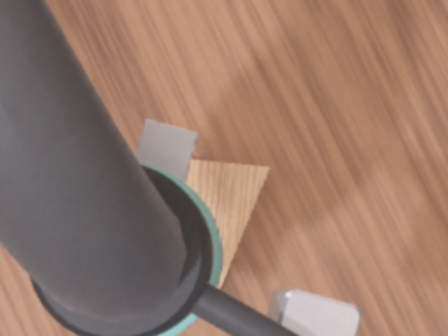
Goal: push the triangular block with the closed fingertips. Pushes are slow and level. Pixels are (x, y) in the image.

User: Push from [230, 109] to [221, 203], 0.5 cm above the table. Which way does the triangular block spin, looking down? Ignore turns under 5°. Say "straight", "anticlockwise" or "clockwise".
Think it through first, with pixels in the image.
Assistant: In the image, it goes mostly down.
The center of mass is at [220, 212].
The push's line passes through the center of mass.
Pushing down, through the center of mass, slides it with almost no turn.
Answer: straight
